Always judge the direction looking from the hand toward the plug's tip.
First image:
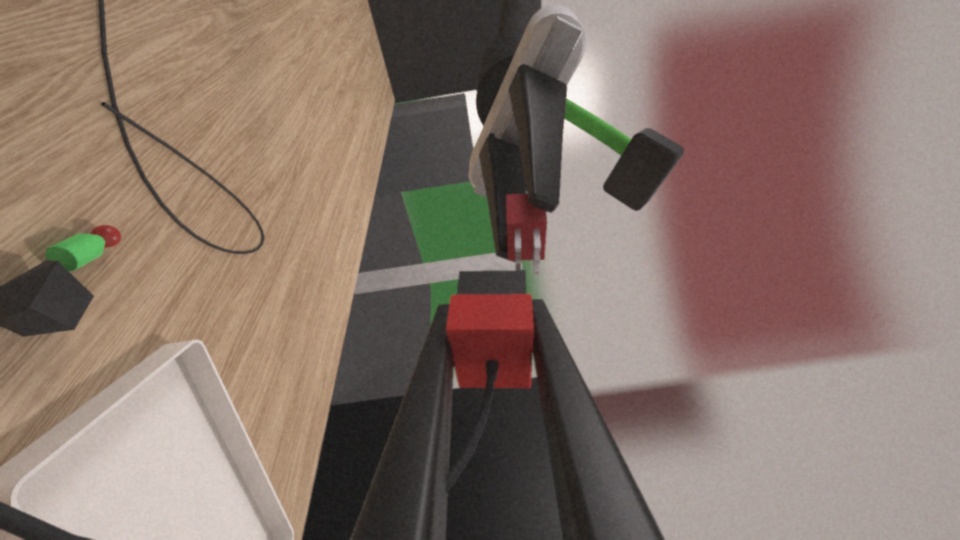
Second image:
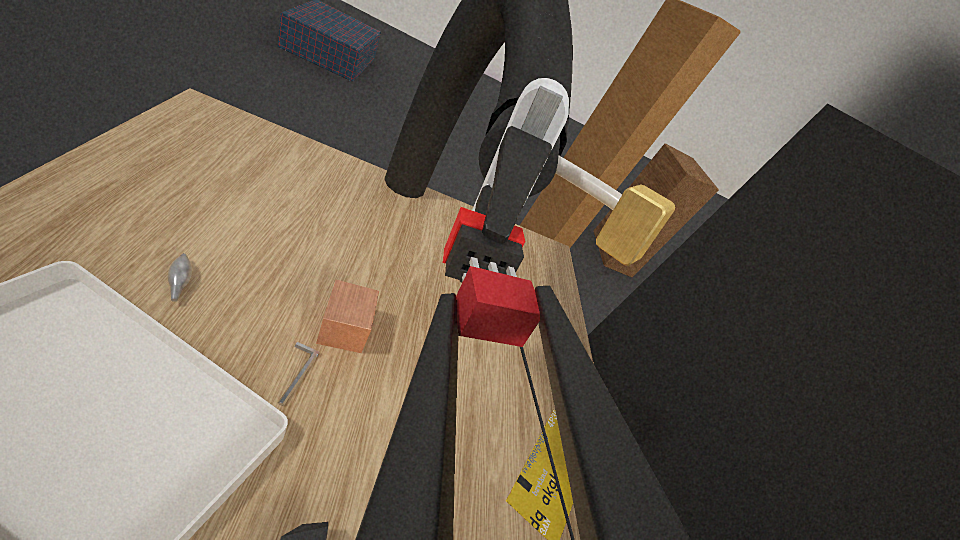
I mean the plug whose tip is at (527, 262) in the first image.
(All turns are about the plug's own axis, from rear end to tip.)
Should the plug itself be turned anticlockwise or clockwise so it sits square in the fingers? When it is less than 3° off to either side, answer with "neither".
anticlockwise
